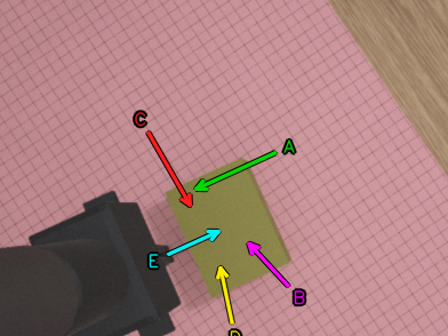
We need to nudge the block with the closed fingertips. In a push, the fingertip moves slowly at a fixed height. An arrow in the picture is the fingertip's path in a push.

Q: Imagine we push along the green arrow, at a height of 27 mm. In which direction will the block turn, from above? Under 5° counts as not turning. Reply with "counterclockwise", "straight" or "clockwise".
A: counterclockwise

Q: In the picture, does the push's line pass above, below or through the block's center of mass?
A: Above it

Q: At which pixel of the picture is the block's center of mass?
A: (230, 226)

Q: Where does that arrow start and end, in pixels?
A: From (275, 152) to (196, 188)
